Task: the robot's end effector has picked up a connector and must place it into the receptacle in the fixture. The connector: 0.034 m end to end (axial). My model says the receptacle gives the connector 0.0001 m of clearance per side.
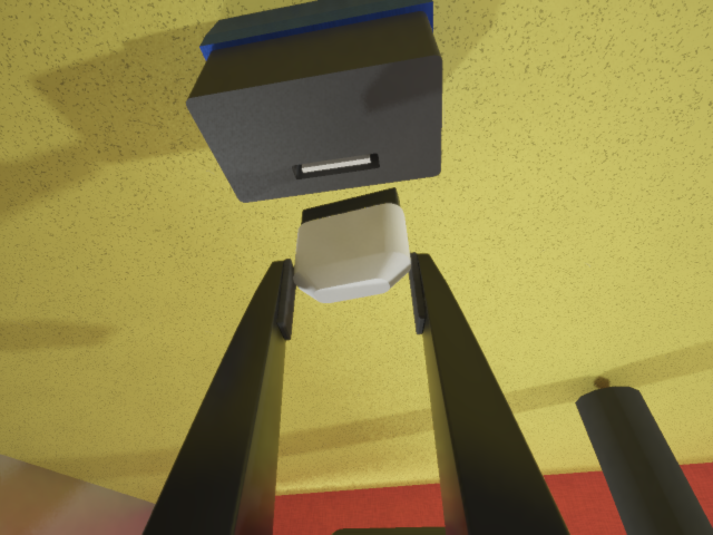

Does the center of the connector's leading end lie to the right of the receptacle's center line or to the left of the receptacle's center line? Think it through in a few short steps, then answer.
Leading end at (350, 205), receptacle at (335, 166)
Gap along the axis ≈ 22.8 mm
Pushed straight in, it lands at (349, 162)
Its miss has a component of 14.0 px right
Scale that way ≈ 2.69 px/mm
Offset = 14.0 / 2.69 = 5.2 mm
Answer: Right
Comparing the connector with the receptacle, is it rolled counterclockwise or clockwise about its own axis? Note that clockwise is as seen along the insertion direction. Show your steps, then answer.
Across its leading end, its midline runs from (305, 215) to (397, 193)
Matched to the receptacle, that would run from (303, 211) to (398, 198)
So it's rolled about 8° counterclockwise
Answer: Counterclockwise
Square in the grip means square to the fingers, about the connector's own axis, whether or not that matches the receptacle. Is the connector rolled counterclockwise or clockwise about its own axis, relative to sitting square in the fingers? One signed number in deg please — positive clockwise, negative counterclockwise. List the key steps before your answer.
Across its leading end, its midline runs from (305, 215) to (397, 193)
Square in the fingers, that would run from (302, 207) to (399, 202)
So it's rolled about 14° counterclockwise
Answer: -14
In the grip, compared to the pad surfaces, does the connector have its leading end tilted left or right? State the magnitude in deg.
0°
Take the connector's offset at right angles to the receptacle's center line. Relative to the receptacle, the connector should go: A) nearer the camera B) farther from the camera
B
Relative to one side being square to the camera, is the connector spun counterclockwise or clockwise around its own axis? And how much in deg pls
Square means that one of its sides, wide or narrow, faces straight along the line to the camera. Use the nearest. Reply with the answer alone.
17° counterclockwise
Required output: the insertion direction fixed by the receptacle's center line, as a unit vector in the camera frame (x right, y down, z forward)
[-0.02, -0.79, 0.62]
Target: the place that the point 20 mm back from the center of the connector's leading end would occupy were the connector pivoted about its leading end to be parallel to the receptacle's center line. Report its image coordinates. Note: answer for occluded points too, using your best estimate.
(350, 251)
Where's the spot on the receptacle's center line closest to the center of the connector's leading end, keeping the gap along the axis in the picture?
(334, 209)
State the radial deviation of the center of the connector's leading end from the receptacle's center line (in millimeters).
5.7
